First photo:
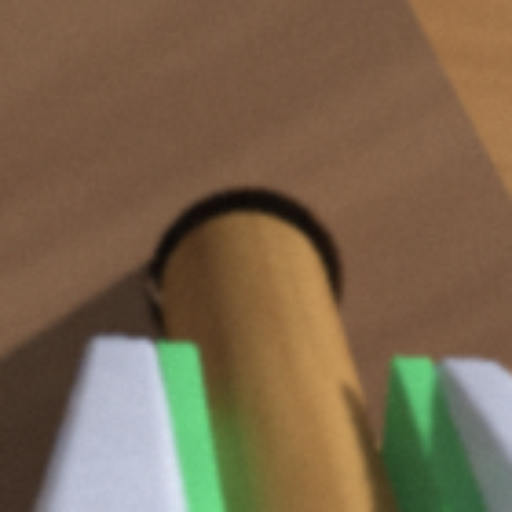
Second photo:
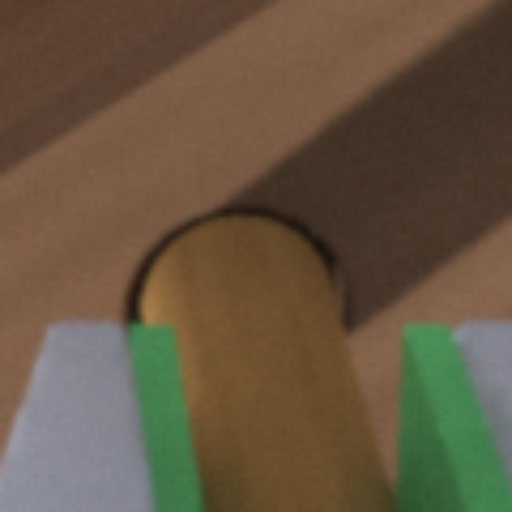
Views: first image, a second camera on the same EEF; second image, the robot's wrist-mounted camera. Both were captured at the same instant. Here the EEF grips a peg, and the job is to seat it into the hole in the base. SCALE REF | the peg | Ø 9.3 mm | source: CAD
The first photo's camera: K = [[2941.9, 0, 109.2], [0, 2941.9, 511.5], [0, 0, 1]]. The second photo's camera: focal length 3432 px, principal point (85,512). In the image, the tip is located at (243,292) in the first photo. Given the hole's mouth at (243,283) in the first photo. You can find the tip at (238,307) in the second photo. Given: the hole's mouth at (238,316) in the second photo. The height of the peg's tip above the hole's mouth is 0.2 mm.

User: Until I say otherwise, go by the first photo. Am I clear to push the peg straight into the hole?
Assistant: Yes. It's lined up and straight, so push it straight in.
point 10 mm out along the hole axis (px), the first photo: (256,339)
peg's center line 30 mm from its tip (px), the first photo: (287,486)
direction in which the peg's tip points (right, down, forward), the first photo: [-0.03, -0.37, 0.93]
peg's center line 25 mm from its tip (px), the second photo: (278,496)
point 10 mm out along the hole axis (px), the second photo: (253,385)
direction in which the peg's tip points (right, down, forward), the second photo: [-0.03, -0.37, 0.93]
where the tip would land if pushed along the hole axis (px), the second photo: (238,306)
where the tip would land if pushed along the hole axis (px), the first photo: (243,292)
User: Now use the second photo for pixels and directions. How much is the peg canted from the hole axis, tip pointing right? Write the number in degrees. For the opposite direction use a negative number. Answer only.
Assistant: 0
